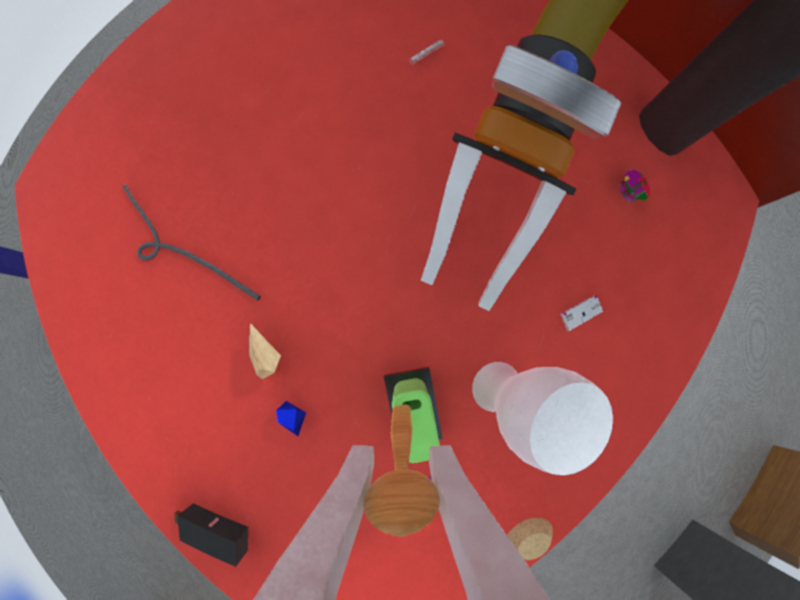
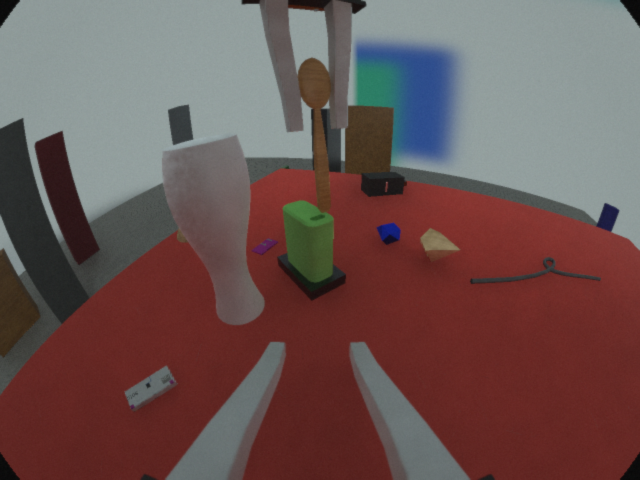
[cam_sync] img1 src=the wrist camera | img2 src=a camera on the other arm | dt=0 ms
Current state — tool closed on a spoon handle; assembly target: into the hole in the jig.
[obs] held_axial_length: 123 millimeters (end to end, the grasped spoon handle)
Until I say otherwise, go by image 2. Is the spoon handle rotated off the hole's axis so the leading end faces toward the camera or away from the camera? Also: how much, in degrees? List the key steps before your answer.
If it were straight, the spoon handle would be seen about 65° from end-on
It's seen about 71° from end-on
Its back end leans 71 - 65 = 6° away from the camera, so its leading end points toward the camera
So: toward, 6°
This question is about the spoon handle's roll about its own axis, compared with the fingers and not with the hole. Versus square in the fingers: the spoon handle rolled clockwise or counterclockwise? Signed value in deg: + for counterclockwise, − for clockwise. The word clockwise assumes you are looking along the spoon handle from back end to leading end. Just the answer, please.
5
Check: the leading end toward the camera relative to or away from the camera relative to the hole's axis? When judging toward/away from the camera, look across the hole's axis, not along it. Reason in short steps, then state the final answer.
Image 2: leading end at (324, 211), hole at (317, 217)
Image 1: leading end at (401, 407), hole at (411, 405)
Let g be the gap along the axis, d the offset away from image 2's camera, and s the offset to the right in image 2
s ≈ 5.9 mm
In image 2 it looks 4.7 mm out along the axis: 0.89 g + 0.45 d - 0.01 s = 4.7
In image 1 it looks 0.5 mm out along the axis: 0.22 g + 0.84 d - 0.5 s = 0.5
Solving: g = 3.8 mm, d = 3.1 mm
So: away
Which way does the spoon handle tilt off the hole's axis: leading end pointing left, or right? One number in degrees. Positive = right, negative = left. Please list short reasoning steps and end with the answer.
Leading end at (324, 211)
50 mm back along its center line: (320, 149)
If it were straight, that would be at (323, 150)
The difference has a component of 3.7 px left
At about 1.35 px/mm, that's 3.7 / 1.35 = 2.7 mm
Its back end leans asin(2.7 / 50) = 3° that way, so its leading end points right
So: 3
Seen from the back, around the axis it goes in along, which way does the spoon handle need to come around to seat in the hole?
Counterclockwise
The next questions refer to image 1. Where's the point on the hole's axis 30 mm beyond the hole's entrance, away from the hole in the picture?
(413, 416)
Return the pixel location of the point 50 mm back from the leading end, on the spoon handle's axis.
(401, 439)
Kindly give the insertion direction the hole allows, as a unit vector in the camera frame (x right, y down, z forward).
[0.00, 0.09, 1.00]
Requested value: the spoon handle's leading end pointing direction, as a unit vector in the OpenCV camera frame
[-0.01, -0.04, 1.00]
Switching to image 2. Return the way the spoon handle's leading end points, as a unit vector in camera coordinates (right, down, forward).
[0.08, 0.90, 0.43]
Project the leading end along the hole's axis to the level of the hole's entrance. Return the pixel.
(324, 215)
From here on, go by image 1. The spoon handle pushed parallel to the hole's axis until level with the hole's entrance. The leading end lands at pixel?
(401, 405)
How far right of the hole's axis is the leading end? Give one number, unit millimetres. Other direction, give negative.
-6.7
